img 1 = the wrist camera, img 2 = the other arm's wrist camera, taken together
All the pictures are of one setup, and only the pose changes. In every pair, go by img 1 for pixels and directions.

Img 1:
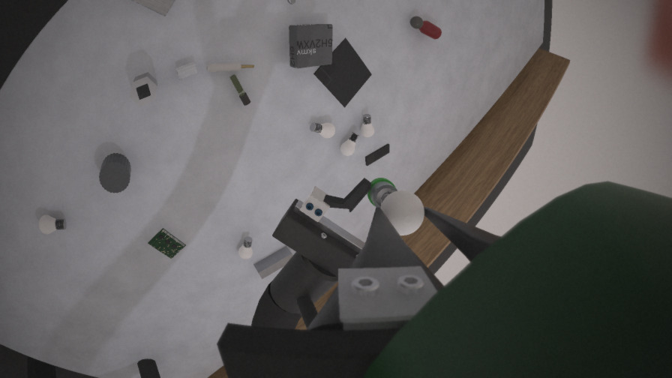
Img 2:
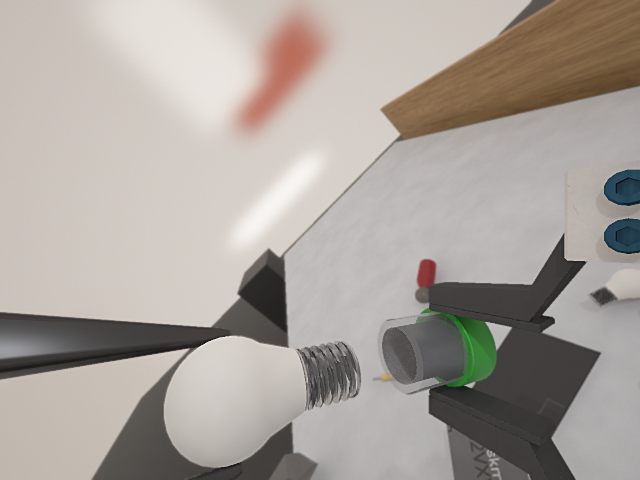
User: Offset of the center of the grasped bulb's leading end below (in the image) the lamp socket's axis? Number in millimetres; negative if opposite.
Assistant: -2
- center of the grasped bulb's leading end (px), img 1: [390, 200]
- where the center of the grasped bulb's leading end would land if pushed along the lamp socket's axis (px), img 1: [386, 195]

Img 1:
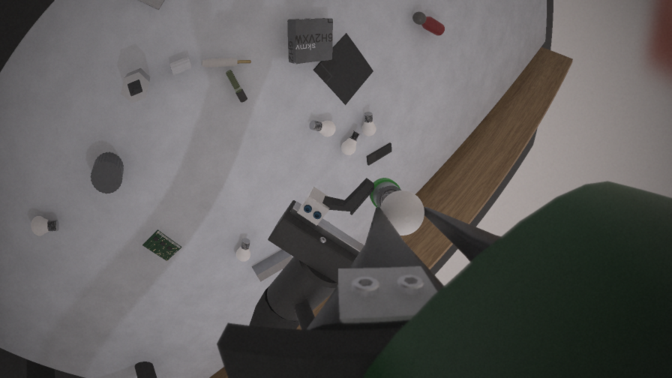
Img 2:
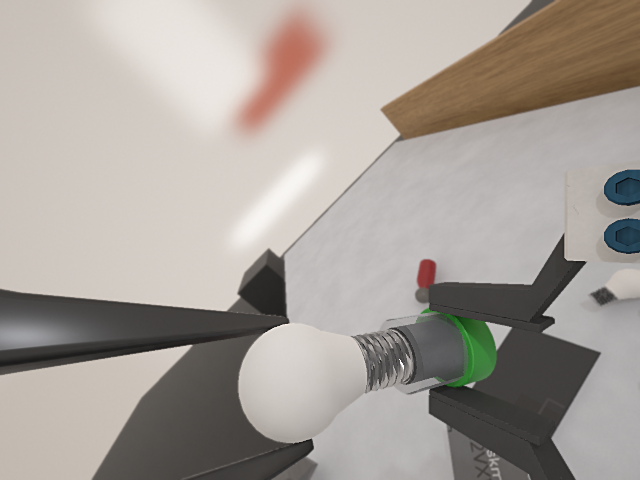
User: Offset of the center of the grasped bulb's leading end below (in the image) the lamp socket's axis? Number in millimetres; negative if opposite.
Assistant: 0
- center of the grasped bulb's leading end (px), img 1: [390, 200]
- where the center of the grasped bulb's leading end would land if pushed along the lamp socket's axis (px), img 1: [390, 200]
